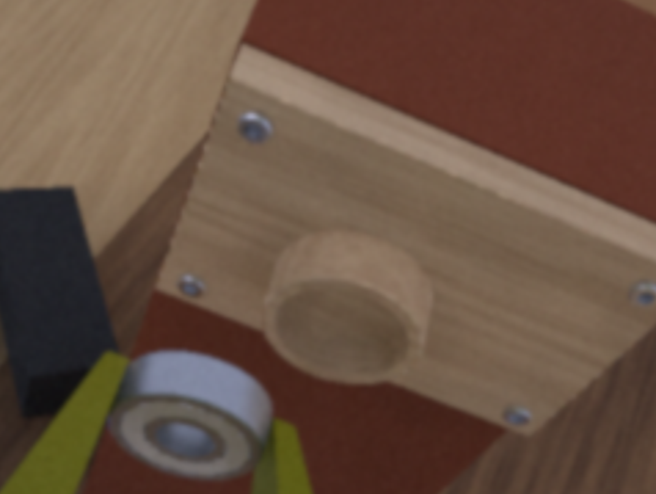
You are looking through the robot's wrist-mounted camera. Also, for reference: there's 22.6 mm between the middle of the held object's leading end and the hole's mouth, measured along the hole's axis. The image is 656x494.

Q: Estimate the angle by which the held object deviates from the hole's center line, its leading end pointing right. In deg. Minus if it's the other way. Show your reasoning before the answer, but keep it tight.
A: Leading end at [196, 398]
10 mm back along its center line: [178, 462]
If it were straight, that would be at [174, 461]
The difference has a component of 4.0 px right
At about 7.83 px/mm, that's 4.0 / 7.83 = 0.5 mm
Its tail end leans asin(0.5 / 10) = 3° that way, so its leading end points left
Final answer: -3

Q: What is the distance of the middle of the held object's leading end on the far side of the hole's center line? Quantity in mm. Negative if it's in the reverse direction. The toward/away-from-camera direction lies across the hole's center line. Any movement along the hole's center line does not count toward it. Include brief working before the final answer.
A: Leading end at [196, 398], hole at [340, 335]
Gap along the axis ≈ 22.6 mm
Pushed straight in, it lands at [239, 275]
Its miss has a component of 28.1 px toward the camera
Scale that way ≈ 4.24 px/mm
Offset = 28.1 / 4.24 = 6.6 mm
Final answer: -6.6

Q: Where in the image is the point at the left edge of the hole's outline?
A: [275, 315]

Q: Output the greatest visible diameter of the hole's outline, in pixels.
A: 137 px

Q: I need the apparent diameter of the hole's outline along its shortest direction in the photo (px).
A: 85 px

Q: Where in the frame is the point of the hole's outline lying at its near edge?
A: [356, 292]

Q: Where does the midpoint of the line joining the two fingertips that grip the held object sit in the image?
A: [195, 403]
